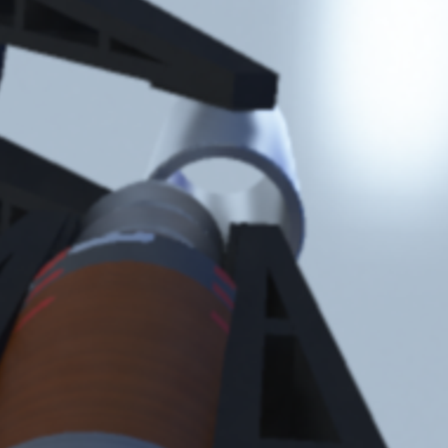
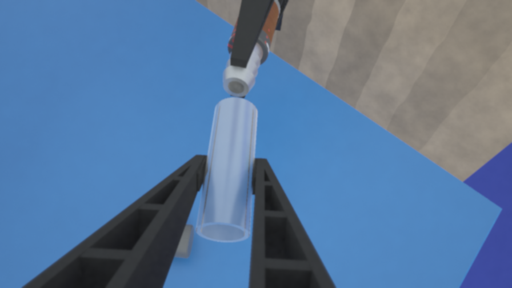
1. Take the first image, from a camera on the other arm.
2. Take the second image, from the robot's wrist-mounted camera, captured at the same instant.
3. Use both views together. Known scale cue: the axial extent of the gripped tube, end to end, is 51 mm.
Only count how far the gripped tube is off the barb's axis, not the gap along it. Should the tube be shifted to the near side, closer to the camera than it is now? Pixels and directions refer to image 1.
Yes
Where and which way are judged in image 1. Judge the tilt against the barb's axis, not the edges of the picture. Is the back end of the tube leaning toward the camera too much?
No
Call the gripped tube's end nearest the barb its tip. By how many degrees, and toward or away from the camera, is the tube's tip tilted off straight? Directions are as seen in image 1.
8.0 degrees, toward the camera.
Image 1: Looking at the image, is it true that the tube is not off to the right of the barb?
No
